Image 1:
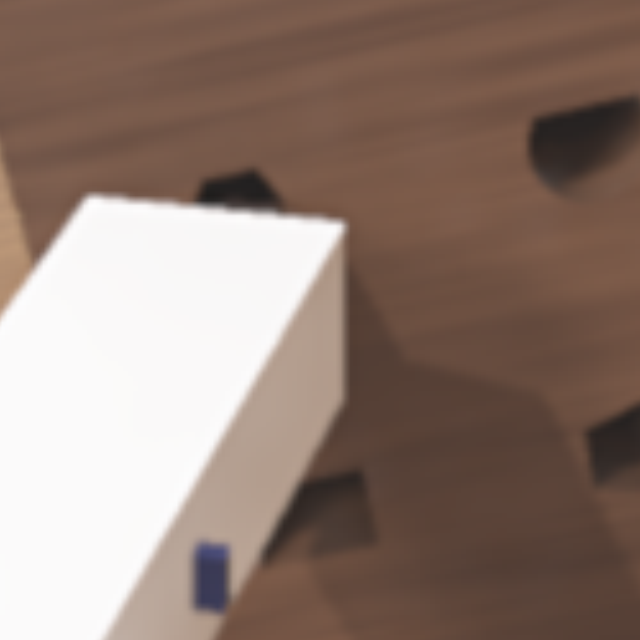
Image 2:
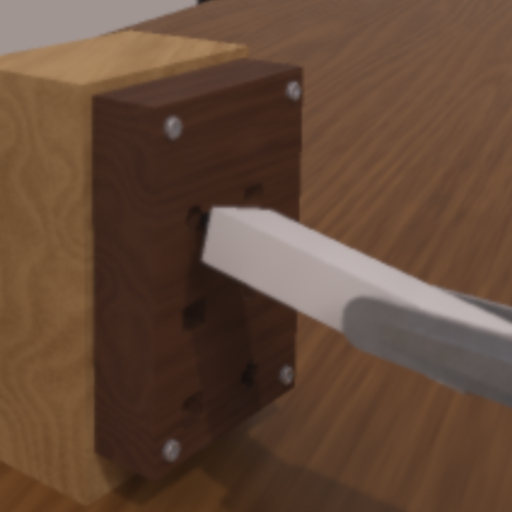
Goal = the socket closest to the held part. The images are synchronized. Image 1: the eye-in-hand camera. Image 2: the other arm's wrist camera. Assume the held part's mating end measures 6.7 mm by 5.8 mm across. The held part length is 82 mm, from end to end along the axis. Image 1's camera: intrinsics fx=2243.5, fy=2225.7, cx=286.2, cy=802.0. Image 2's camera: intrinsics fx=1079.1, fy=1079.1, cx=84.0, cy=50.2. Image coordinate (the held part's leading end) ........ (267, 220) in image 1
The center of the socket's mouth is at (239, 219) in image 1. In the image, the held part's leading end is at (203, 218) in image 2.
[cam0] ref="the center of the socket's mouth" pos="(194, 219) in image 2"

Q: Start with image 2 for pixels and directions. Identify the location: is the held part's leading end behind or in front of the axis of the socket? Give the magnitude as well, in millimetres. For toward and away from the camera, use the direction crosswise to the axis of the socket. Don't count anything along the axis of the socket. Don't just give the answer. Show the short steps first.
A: Image 2: leading end at (203, 218), socket at (194, 219)
Image 1: leading end at (267, 220), socket at (239, 219)
Let g be the gap along the axis, d the offset away from image 2's camera, and s the offset downward in image 2
s ≈ -0.7 mm
In image 2 it looks 2.0 mm out along the axis: 0.83 g + 0.56 d = 2.0
In image 1 it looks 1.8 mm across the axis (right is positive): 0.97 d - 0.25 s = 1.8
Solving: g = 1.3 mm, d = 1.7 mm
Answer: behind, 1.7 mm

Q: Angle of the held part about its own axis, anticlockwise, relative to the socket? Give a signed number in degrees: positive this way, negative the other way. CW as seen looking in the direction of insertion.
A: -12

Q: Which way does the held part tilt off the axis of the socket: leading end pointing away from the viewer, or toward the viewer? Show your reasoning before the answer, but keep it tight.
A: If it were straight, the held part would be seen about 56° from end-on
It's seen about 40° from end-on
Its rear end leans 56 - 40 = 16° toward the viewer, so its leading end points away from the viewer
Answer: away

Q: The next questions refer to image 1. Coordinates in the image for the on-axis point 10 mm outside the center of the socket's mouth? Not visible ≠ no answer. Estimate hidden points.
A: (244, 275)

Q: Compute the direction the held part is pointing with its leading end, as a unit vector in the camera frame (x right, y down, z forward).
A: [0.25, -0.61, 0.75]

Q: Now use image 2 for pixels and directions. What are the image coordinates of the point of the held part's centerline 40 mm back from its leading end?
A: (323, 277)

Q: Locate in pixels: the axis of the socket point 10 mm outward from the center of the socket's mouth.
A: (230, 229)

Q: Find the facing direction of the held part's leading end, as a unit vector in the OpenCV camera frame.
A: [-0.50, -0.16, 0.85]

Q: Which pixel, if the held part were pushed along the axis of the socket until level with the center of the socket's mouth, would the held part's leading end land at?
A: (199, 217)

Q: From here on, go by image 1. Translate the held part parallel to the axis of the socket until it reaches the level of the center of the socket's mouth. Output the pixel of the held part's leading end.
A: (266, 213)
